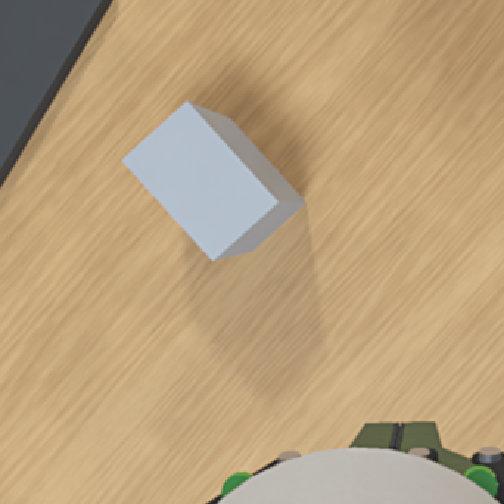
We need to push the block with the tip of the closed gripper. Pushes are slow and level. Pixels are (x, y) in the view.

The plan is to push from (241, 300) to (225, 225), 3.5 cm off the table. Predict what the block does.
It slides along with almost no turn.
